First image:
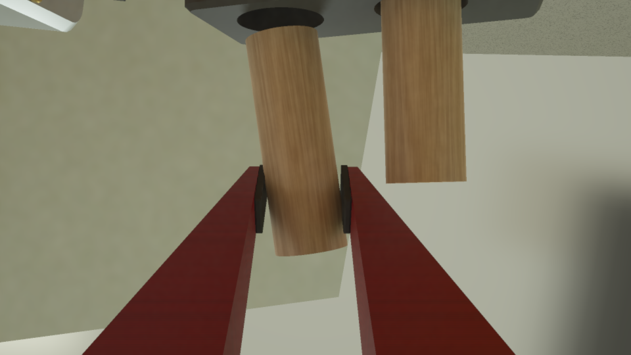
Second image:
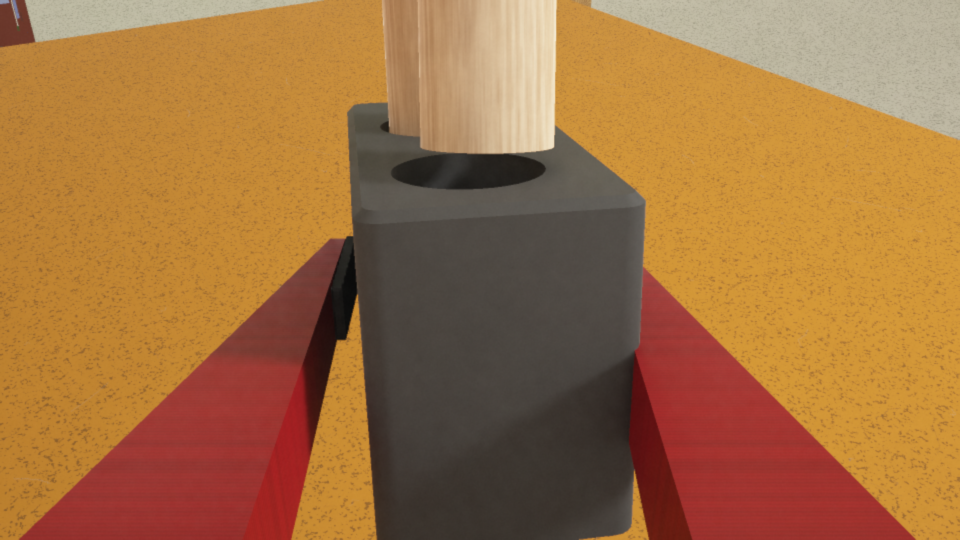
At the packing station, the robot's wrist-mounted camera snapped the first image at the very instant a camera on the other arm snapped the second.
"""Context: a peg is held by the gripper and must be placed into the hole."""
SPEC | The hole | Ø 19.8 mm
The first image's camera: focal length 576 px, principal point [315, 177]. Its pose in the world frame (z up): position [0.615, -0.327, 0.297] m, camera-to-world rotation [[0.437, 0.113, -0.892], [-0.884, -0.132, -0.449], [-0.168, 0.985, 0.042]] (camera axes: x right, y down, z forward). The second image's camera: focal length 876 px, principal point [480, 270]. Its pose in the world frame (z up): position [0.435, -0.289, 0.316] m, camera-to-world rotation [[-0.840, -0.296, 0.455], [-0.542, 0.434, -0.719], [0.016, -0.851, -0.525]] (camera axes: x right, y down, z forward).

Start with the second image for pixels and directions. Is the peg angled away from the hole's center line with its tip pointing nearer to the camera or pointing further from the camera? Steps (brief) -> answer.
If it were straight, the peg would be seen about 78° from end-on
It's seen about 84° from end-on
Its back end leans 84 - 78 = 6° further from the camera, so its tip points nearer to the camera
Final answer: Nearer
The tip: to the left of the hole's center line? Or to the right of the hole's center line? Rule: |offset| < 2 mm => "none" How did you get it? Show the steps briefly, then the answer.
Tip at [487, 146], hole at [468, 169]
Gap along the axis ≈ 3.0 mm
Pushed straight in, it lands at [487, 169]
Its miss has a component of 19.5 px to the right
Scale that way ≈ 7.86 px/mm
Offset = 19.5 / 7.86 = 2.5 mm
Final answer: Right
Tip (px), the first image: [281, 36]
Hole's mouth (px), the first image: [280, 20]
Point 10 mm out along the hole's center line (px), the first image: [281, 64]
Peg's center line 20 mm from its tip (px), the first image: [293, 122]
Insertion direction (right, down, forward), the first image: [-0.03, -1.00, 0.02]
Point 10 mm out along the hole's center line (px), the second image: [465, 90]
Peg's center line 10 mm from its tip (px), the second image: [487, 64]
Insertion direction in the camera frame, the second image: [0.02, 0.94, 0.34]
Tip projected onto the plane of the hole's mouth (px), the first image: [281, 24]
